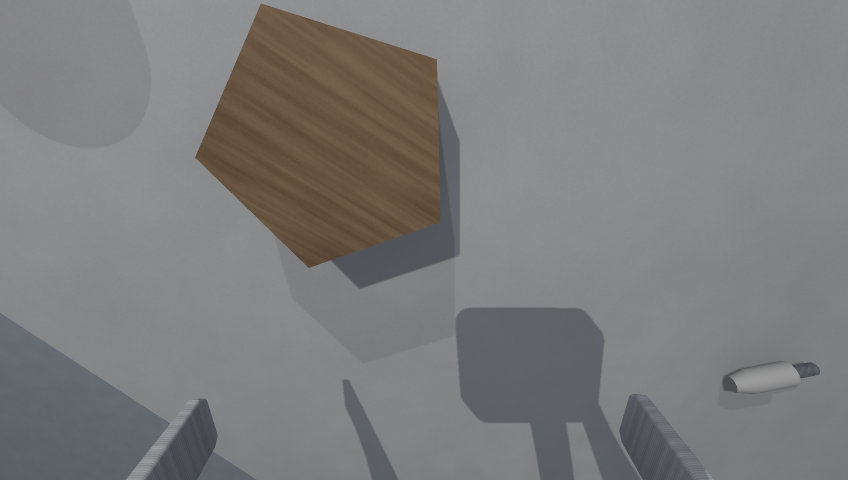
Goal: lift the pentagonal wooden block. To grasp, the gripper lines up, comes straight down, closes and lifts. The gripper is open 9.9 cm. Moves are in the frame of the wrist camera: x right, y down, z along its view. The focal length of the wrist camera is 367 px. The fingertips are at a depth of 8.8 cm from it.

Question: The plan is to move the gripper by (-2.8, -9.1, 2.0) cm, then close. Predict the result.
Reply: It's held firmly, and lifts cleanly.
